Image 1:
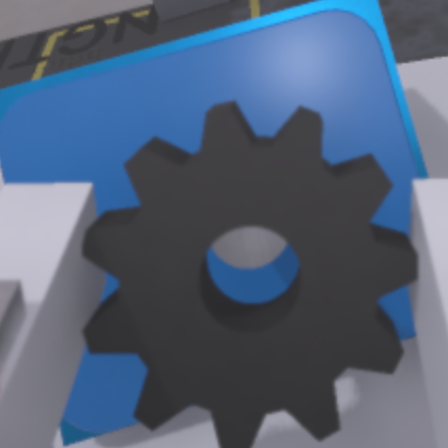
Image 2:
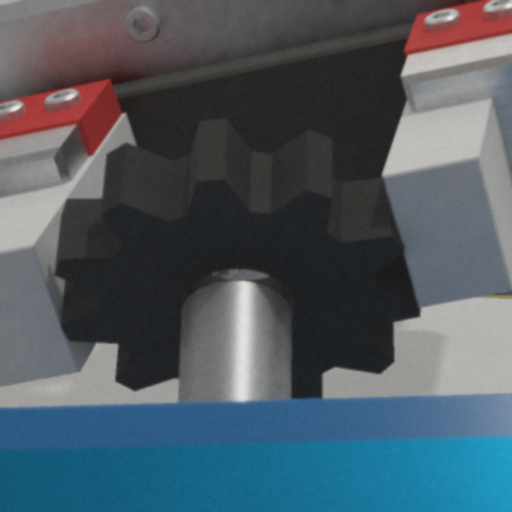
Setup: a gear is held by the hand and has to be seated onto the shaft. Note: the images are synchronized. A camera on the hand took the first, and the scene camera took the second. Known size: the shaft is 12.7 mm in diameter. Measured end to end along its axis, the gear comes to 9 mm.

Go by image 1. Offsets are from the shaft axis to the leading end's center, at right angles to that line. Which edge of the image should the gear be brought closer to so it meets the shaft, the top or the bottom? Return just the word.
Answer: top

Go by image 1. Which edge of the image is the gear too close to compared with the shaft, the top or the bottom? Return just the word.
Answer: bottom

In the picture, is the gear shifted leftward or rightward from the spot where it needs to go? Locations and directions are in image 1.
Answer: It's shifted rightward.

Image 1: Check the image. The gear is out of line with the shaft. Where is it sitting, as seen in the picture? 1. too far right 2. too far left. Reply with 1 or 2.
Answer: 1

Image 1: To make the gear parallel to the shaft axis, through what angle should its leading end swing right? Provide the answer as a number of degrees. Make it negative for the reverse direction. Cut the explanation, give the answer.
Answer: 1

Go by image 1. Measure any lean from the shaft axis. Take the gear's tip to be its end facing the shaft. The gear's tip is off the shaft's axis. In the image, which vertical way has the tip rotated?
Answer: Up

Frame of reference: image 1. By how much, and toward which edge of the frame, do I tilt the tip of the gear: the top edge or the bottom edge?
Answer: 3° toward the bottom edge
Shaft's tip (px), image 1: (248, 223)
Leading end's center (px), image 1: (253, 255)
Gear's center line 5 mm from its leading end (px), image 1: (252, 267)
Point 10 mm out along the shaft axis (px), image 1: (243, 240)
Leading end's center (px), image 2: (239, 305)
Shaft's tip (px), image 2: (237, 313)
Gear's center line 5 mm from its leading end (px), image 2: (240, 273)
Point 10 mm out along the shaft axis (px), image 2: (239, 247)
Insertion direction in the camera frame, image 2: [0.06, 0.81, -0.58]
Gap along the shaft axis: 4 mm
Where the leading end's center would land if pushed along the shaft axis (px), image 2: (238, 332)
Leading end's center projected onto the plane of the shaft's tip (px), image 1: (255, 248)

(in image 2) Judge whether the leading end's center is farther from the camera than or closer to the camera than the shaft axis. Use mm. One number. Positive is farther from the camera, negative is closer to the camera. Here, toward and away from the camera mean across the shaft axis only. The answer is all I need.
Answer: 4

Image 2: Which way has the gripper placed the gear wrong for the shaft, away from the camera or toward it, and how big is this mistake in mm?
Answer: Away from the camera, 4 mm.
